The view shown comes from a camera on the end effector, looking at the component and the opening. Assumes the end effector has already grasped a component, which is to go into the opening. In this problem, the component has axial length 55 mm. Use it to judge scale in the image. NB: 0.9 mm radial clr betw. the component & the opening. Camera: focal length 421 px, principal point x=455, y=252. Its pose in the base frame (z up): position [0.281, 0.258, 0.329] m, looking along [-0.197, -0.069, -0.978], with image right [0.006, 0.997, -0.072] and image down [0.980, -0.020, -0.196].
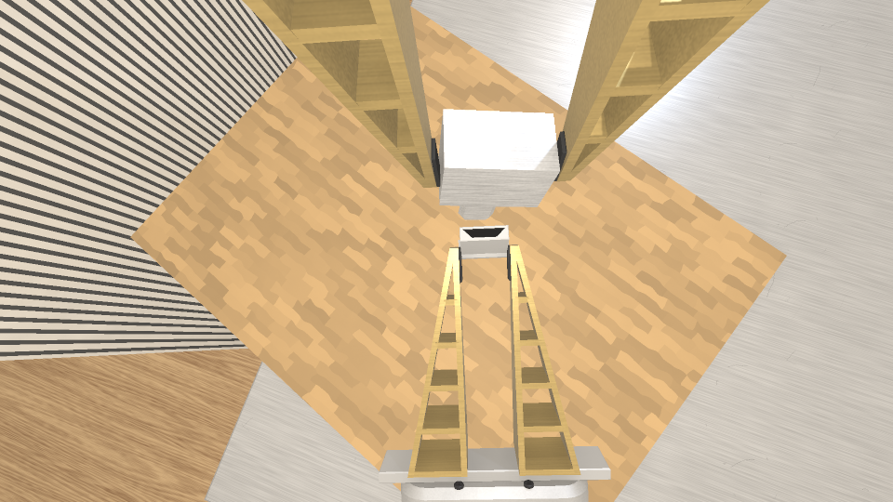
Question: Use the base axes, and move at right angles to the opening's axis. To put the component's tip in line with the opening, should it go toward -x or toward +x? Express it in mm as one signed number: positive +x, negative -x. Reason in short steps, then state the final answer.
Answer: Move to the right ≈ 4.0 mm, along [0.02, 1.00, -0.01]
Move further from the camera ≈ 2.3 mm, along [-0.99, 0.02, -0.13]
x: 4.0 × 0.02 + 2.3 × -0.99 = -2.2 mm
Final answer: -2.2
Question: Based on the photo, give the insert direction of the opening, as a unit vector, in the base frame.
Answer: [0.13, -0.02, -0.99]
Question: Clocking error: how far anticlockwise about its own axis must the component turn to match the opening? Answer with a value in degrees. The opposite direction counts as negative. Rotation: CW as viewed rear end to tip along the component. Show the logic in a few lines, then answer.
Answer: Across its tip, its midline runs from x=461, y=217 to x=488, y=218
Matched to the opening, that would run from x=461, y=217 to x=488, y=218
So it's rolled about 0°
Final answer: 0
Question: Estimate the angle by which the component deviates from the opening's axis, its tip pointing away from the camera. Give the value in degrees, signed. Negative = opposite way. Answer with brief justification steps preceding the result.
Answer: If it were straight, the component would be seen about 24° from end-on
It's seen about 25° from end-on
Its rear end leans 25 - 24 = 1° further from the camera, so its tip points nearer to the camera
Final answer: -1
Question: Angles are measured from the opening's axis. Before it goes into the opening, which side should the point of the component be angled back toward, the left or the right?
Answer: It should be angled back toward the right.
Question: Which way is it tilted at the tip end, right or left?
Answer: left
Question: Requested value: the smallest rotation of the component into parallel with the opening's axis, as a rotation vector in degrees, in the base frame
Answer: [8, 1, 1]
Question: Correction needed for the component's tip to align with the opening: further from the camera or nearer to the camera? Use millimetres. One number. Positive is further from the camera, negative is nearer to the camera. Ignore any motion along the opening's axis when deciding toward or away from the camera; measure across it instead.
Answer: 2.3
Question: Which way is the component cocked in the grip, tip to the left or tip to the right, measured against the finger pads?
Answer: Left
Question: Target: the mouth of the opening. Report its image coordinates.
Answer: x=484, y=232
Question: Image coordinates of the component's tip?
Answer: x=474, y=217
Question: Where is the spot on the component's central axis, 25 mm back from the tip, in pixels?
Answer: x=484, y=188
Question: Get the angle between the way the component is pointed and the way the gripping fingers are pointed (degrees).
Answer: 8
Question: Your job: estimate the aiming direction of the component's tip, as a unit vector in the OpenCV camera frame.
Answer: [-0.09, 0.33, 0.94]
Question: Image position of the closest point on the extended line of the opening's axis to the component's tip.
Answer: x=484, y=212
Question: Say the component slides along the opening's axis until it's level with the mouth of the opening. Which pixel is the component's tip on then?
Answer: x=475, y=237
